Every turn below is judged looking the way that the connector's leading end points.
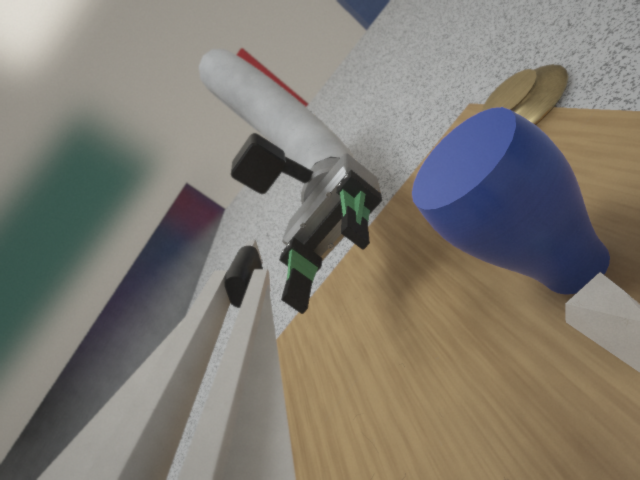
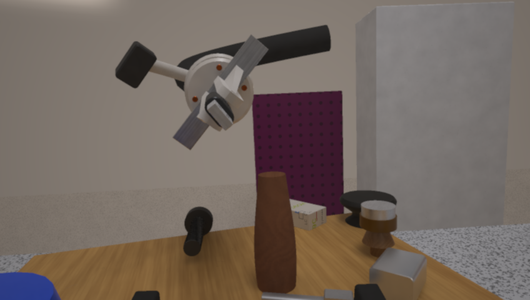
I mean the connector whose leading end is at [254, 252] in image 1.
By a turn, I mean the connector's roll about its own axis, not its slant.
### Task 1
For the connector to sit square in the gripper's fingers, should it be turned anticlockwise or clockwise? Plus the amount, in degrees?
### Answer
Clockwise, 12°
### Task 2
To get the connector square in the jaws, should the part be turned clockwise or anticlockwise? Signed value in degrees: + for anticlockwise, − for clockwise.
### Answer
-12
